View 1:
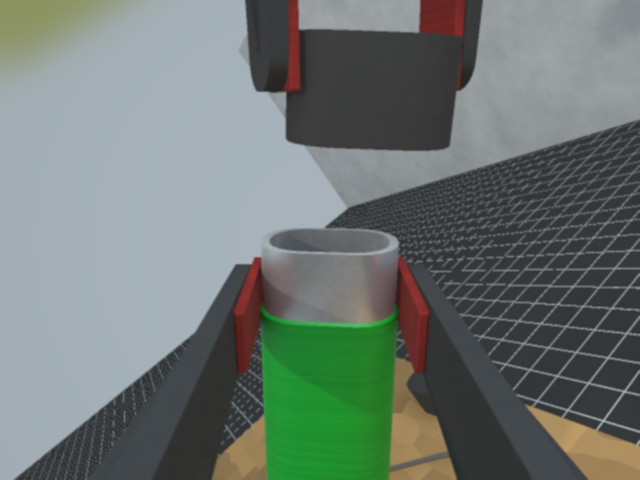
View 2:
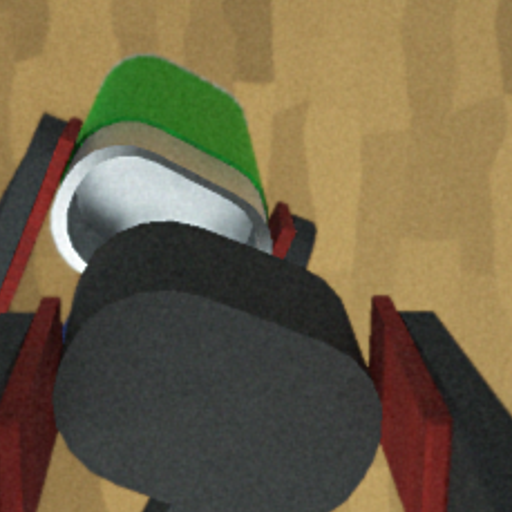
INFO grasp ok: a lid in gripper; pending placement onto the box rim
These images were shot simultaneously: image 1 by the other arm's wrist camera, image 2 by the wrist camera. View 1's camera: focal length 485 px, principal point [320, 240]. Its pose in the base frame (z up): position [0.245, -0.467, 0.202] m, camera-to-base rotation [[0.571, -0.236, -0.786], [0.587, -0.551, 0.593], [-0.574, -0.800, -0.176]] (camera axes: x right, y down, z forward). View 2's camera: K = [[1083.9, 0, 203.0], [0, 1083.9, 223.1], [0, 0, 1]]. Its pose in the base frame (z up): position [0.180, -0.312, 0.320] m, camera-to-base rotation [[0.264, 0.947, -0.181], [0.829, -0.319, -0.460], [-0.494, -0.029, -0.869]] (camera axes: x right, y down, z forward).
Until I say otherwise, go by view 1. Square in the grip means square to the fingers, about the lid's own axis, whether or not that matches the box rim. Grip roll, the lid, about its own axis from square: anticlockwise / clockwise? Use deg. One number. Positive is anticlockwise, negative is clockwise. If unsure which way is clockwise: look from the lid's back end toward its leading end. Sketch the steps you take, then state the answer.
Across its leading end, its midline runs from [285, 138] to [446, 144]
Square in the fingers, that would run from [290, 143] to [433, 140]
So it's rolled about 23° clockwise
=> -23

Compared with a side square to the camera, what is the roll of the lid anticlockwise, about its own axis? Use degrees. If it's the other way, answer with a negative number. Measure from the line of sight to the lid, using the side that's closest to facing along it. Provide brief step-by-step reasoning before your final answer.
Across its leading end, its midline runs from [285, 138] to [446, 144]
Square to the camera, that would run from [286, 137] to [448, 145]
So it's rolled about 6° anticlockwise
=> 6

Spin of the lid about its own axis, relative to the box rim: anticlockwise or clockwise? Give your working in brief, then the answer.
Across its leading end, its midline runs from [285, 138] to [446, 144]
Matched to the box rim, that would run from [286, 137] to [448, 145]
So it's rolled about 5° anticlockwise
=> Anticlockwise

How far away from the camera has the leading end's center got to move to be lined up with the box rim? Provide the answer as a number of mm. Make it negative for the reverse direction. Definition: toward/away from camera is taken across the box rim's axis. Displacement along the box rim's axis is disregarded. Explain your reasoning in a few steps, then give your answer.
View 1: leading end at [366, 141], box rim at [329, 240]
View 2: leading end at [211, 329], box rim at [162, 236]
Let g be the gap along the axis, d the offset away from view 1's camera, and s the offset to the right in view 1
s ≈ 8.5 mm
In view 1 it looks 23.0 mm out along the axis: 0.96 g + 0.29 d - 0.01 s = 23.0
In view 2 it looks 11.7 mm out along the axis: 0.31 g - 0.89 d + 0.35 s = 11.7
Solving: g = 24.4 mm, d = -1.3 mm
=> 1.3

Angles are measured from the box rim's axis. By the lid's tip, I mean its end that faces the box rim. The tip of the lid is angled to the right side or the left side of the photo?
It is angled to the left side.

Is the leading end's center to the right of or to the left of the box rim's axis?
Right

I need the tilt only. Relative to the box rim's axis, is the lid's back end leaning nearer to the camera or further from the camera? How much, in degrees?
2° nearer
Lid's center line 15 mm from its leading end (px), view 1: [371, 73]
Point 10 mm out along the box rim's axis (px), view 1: [329, 201]
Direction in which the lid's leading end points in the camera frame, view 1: [-0.04, 0.94, 0.33]
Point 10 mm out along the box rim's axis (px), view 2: [161, 257]
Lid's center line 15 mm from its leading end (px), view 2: [216, 383]
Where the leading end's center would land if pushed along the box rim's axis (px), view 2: [208, 267]
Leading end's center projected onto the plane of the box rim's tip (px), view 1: [363, 242]

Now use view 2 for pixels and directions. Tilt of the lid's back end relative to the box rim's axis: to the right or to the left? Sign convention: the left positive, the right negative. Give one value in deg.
-1

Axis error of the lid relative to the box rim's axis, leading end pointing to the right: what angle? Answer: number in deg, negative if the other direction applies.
-1

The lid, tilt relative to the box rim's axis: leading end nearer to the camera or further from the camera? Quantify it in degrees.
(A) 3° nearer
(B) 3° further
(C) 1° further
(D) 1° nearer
A

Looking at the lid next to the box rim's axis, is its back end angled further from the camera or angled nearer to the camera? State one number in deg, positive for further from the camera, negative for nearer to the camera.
3

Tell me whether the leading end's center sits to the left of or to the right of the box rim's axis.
Right

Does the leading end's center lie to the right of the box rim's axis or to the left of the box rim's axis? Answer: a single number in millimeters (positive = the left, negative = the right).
-7.0
